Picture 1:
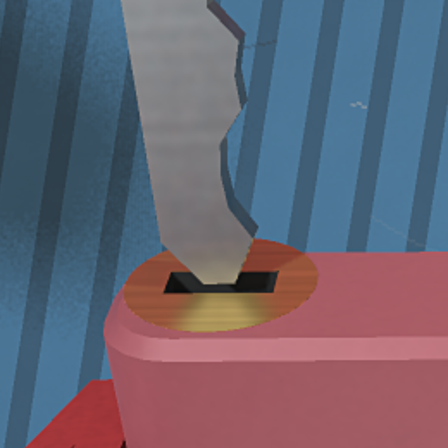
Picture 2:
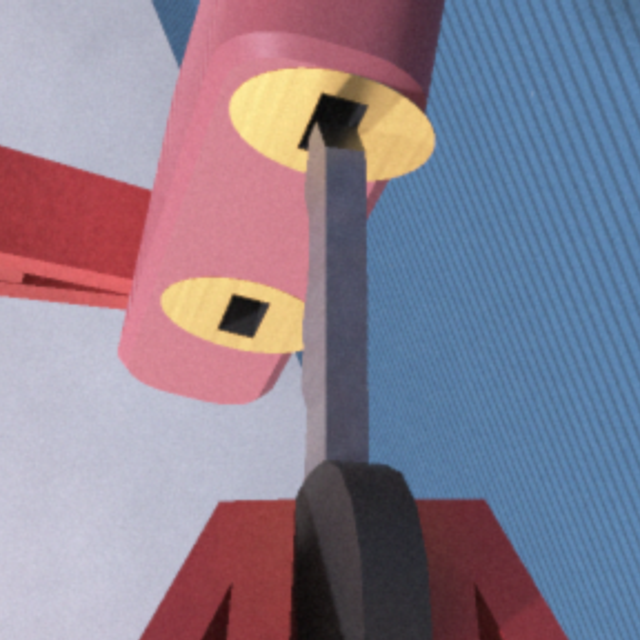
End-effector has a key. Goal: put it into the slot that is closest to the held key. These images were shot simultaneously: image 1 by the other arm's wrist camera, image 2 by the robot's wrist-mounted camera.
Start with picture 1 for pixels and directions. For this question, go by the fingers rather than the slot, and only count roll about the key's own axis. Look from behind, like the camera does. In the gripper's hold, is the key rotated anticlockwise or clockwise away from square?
It's rotated clockwise by 14 degrees.

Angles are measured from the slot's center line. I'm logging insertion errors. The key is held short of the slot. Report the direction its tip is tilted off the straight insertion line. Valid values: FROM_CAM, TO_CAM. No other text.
TO_CAM
